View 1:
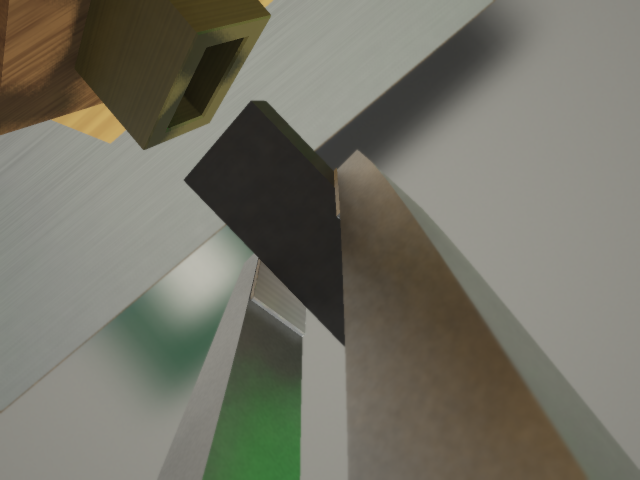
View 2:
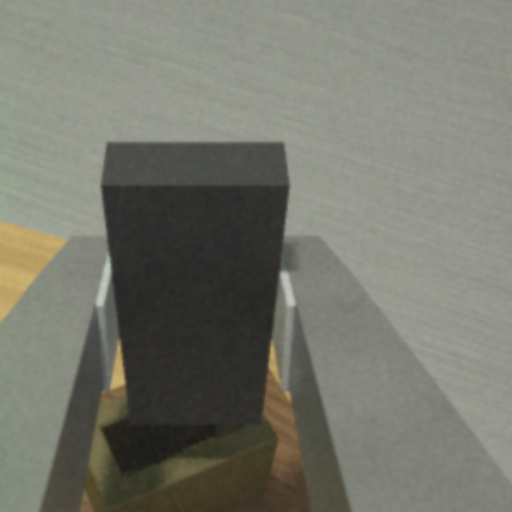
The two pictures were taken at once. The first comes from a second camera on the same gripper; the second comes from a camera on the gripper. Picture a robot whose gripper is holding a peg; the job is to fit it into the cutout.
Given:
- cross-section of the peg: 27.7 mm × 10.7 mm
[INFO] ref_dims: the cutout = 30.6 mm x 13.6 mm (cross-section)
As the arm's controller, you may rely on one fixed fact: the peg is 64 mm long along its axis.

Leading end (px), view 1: [224, 140]
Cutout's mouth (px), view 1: [205, 86]
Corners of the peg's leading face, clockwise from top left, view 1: [250, 100], [266, 100], [202, 174], [183, 180]
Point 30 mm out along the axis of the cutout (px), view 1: [279, 174]
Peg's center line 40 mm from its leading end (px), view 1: [332, 251]
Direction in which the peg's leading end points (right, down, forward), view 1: [-0.69, -0.72, -0.01]
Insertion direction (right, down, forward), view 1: [-0.65, -0.76, 0.02]
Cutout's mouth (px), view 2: [173, 426]
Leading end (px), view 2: [195, 403]
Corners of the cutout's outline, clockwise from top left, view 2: [100, 426], [218, 380], [245, 425], [122, 476]
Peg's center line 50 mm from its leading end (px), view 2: [195, 231]
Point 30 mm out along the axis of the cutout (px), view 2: [176, 351]
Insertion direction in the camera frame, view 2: [-0.04, 0.64, 0.77]
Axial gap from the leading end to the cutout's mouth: 14.2 mm
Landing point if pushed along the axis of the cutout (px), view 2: [193, 435]
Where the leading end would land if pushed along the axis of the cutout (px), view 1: [189, 99]
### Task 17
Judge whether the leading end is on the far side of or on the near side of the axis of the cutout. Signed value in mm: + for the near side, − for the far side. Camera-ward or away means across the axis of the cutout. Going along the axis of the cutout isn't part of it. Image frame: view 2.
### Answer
2.0
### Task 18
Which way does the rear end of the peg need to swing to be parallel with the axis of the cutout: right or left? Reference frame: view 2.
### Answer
Right
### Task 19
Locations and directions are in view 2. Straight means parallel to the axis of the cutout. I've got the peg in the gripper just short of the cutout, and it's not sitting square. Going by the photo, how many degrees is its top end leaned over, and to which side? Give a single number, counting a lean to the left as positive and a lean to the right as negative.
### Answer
3°
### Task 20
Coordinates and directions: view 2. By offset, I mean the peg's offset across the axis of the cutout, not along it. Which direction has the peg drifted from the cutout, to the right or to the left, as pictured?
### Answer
It has drifted to the right.
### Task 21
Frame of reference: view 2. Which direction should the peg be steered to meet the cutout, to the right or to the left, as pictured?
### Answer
It should be steered to the left.
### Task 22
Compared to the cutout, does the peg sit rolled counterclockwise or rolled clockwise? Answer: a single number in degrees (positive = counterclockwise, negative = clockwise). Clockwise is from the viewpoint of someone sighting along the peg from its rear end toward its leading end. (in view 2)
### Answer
-26
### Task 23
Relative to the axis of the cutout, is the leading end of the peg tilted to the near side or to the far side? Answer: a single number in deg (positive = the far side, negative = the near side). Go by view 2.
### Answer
-3
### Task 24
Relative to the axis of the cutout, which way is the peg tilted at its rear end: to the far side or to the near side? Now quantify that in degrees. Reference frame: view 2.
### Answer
Far side, 3°
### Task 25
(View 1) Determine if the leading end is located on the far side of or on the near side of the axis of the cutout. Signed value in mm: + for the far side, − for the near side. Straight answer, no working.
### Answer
-0.5
